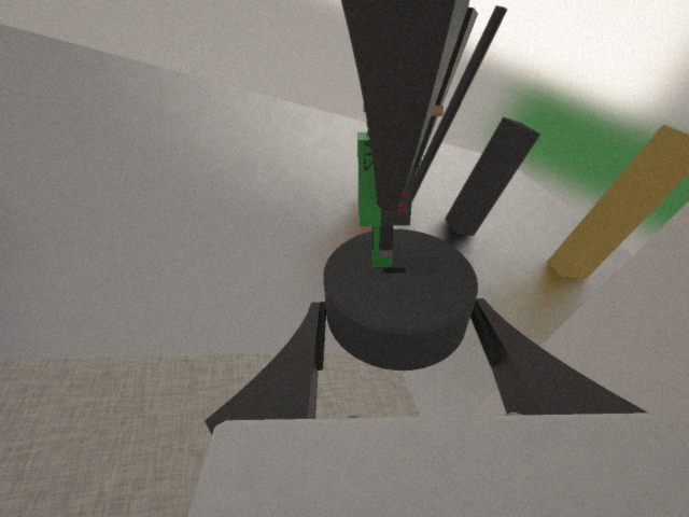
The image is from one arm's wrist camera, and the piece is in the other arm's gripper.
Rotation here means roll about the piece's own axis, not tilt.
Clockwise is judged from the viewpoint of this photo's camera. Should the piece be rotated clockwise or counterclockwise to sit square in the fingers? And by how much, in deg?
20° clockwise
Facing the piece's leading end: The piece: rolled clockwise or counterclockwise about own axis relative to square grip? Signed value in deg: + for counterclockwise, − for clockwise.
-20
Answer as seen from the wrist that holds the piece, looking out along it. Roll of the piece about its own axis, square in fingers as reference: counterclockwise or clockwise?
Counterclockwise
